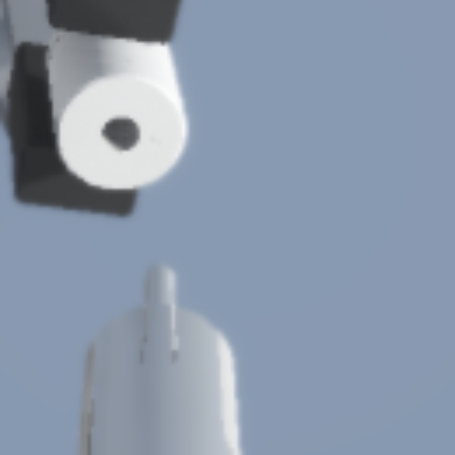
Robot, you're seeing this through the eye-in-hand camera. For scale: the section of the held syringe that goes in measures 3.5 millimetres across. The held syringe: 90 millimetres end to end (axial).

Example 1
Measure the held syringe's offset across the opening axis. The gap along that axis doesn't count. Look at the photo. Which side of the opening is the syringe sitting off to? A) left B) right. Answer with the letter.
B
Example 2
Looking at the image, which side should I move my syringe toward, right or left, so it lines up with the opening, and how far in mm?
Left, 1.6 mm
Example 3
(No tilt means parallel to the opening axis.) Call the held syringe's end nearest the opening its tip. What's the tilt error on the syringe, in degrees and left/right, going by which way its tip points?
5° right
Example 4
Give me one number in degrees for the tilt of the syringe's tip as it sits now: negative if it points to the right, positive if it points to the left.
-5°
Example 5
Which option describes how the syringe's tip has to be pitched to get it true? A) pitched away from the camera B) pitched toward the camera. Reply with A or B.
B
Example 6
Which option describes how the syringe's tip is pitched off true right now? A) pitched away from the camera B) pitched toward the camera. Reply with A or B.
A
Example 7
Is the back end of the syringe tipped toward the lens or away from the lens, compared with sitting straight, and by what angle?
Toward the lens, 6°
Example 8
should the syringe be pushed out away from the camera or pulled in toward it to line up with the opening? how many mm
pushed out away from the camera, 4.5 mm
